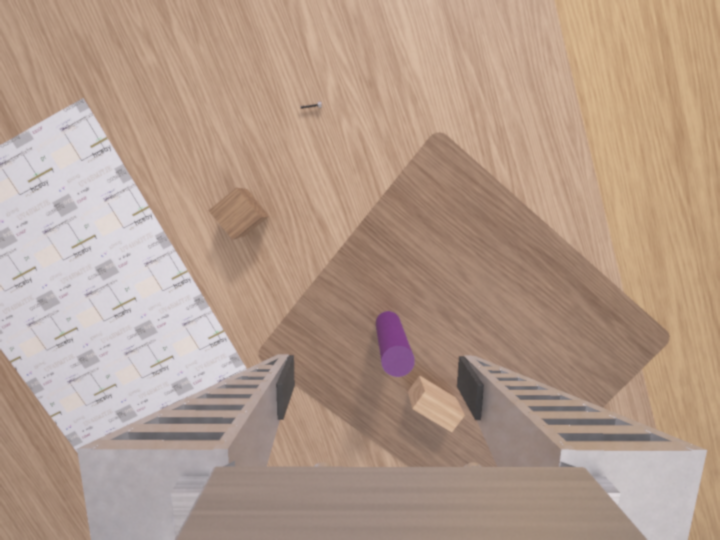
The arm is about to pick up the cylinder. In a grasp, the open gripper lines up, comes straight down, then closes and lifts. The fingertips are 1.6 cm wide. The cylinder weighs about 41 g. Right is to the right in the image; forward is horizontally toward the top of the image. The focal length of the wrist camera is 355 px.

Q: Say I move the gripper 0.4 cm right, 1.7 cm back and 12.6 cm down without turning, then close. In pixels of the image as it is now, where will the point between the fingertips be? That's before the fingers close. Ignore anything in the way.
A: (372, 318)

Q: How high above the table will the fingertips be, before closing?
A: 6.4 cm

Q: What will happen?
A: The fingers miss it, and close on air.

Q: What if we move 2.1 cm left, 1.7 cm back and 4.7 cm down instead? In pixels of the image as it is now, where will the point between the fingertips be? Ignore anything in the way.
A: (336, 361)

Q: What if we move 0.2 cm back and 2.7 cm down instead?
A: (373, 350)

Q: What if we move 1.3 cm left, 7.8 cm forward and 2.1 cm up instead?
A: (345, 197)

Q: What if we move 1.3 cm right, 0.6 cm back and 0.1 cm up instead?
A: (404, 383)

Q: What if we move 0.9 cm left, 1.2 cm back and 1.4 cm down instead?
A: (356, 379)

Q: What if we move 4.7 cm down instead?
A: (371, 334)

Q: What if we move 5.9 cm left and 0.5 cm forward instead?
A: (246, 361)

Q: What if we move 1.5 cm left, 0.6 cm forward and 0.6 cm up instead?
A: (342, 364)
